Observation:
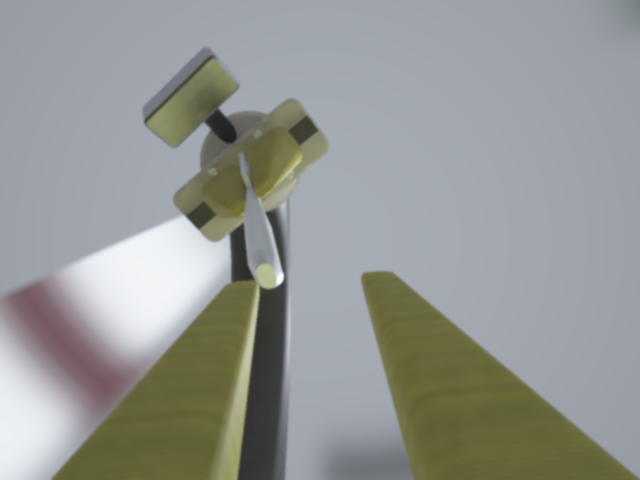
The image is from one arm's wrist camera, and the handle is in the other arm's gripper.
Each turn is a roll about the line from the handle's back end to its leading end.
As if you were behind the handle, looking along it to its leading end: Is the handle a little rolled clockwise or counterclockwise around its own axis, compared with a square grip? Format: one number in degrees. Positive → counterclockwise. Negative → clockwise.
+18
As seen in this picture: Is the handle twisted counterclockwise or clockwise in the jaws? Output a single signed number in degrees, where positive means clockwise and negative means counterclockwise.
+18
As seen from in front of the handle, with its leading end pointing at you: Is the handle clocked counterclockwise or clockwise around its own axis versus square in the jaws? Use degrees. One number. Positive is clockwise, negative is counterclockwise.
+18
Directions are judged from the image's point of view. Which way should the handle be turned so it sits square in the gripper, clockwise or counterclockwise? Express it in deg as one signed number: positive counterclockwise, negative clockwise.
+18
